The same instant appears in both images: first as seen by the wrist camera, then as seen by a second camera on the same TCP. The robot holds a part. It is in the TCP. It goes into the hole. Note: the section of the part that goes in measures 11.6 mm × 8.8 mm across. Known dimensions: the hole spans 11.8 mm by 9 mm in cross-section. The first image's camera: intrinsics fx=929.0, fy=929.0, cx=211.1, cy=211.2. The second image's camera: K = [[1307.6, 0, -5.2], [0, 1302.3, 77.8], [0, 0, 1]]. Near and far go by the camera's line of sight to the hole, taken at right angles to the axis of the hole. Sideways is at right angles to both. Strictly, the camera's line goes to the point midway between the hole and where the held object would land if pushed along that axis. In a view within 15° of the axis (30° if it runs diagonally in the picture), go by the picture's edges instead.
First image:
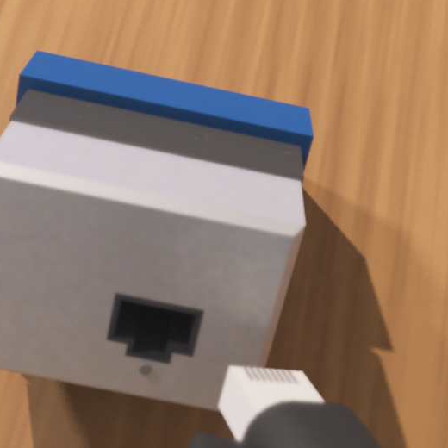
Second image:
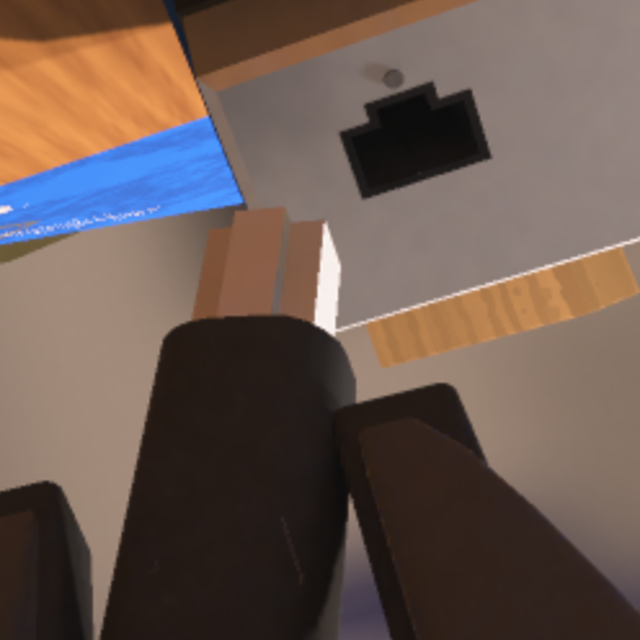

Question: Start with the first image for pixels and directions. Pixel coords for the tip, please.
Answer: (259, 387)
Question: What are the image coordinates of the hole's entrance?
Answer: (154, 325)
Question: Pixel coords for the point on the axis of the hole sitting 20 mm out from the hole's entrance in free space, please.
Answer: (140, 406)
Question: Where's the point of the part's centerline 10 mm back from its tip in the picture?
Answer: (284, 425)
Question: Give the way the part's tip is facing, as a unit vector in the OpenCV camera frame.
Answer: [-0.28, -0.35, 0.89]
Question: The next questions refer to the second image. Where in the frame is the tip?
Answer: (274, 245)
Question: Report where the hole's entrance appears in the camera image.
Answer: (415, 145)
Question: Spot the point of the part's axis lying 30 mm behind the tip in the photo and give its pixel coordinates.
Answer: (237, 507)
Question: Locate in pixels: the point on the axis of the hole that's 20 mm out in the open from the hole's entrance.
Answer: (470, 251)
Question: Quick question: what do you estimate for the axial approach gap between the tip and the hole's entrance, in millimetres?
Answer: 10.2 mm
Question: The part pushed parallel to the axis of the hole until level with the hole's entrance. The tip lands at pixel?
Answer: (260, 193)
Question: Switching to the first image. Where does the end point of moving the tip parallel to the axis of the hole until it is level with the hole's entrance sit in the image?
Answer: (259, 347)
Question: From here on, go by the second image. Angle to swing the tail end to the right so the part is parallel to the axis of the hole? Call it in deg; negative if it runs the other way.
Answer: 17.6
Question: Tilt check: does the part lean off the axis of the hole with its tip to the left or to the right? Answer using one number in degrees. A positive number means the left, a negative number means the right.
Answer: -17.6
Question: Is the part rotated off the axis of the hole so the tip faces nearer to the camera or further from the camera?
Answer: Nearer
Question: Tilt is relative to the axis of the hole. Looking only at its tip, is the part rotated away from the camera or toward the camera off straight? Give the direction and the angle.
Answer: Toward the camera, 8.3°
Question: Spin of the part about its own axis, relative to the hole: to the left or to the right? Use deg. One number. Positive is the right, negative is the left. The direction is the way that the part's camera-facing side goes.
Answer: 2.9
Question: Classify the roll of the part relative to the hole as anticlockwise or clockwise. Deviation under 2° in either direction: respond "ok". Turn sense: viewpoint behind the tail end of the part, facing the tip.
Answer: Clockwise
